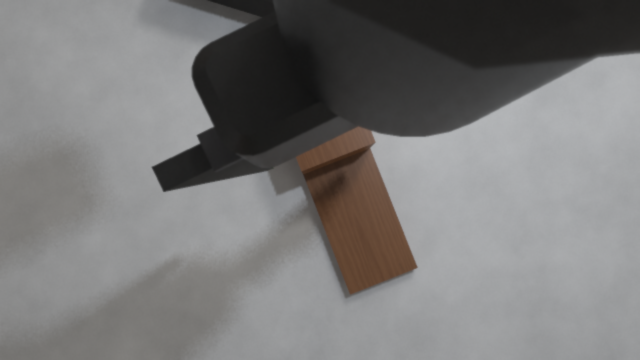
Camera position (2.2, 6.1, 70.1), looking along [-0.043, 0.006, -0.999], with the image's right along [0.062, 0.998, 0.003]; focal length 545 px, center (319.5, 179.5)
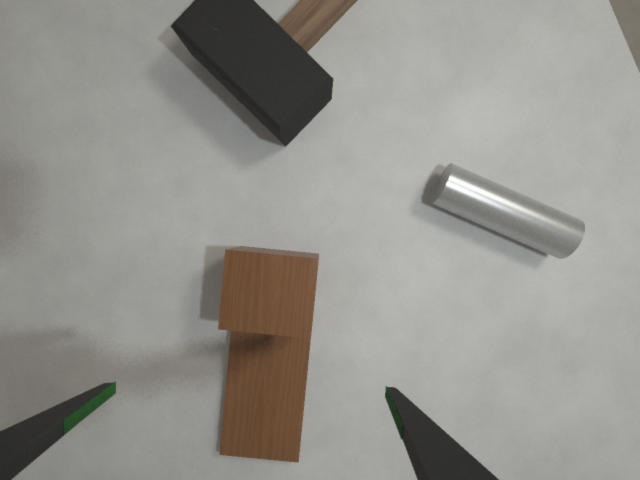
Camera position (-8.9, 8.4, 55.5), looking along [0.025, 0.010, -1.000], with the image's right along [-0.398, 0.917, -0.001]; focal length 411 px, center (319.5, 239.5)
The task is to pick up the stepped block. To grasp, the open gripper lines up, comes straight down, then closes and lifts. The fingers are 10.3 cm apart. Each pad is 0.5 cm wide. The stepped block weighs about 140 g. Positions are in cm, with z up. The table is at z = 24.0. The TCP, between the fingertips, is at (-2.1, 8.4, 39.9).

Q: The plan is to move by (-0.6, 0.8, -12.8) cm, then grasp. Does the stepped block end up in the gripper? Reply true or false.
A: true

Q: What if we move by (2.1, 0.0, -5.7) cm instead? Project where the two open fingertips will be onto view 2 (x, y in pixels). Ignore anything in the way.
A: (154, 382) and (351, 385)
